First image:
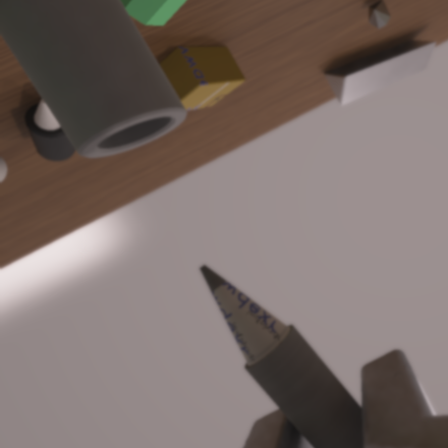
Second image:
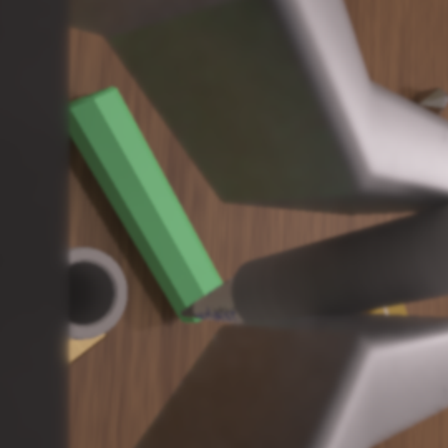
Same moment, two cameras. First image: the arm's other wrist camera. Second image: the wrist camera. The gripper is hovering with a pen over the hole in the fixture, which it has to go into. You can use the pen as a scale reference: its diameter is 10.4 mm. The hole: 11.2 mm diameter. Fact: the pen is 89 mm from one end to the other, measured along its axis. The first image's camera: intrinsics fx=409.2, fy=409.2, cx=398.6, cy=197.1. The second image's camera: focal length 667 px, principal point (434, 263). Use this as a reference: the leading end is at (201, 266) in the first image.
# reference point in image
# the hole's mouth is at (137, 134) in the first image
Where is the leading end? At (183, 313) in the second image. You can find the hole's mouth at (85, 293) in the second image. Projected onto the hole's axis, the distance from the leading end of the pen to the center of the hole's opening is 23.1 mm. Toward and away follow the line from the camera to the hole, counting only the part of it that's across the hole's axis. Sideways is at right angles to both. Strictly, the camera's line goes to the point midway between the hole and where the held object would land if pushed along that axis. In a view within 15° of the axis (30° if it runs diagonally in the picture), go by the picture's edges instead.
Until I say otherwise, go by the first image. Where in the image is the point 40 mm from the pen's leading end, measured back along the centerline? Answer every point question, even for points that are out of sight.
(344, 434)
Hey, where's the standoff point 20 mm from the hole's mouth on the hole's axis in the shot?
(205, 243)
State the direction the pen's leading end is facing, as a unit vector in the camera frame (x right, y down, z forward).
[-0.59, -0.79, -0.13]
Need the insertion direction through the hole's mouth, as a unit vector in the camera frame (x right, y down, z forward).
[-0.47, -0.87, -0.14]
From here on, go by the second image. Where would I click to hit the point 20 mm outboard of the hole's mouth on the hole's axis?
(156, 291)
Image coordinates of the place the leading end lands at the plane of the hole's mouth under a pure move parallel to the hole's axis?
(100, 313)
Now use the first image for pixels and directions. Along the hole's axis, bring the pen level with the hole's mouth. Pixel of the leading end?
(125, 145)
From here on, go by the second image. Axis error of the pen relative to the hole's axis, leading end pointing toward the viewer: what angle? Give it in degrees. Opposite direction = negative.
-1
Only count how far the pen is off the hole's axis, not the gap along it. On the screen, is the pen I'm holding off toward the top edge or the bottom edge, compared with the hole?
bottom
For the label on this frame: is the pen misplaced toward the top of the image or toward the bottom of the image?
Bottom
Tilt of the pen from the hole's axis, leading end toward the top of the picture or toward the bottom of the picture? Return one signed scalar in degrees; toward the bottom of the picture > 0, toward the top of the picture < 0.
8
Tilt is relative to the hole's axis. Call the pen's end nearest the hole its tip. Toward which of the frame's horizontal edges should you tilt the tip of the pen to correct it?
Toward the top edge
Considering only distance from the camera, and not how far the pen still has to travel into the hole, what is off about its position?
It is too far from the camera
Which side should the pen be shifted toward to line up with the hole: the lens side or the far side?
the lens side
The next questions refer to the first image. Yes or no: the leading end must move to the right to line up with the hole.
yes
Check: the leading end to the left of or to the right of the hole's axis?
left
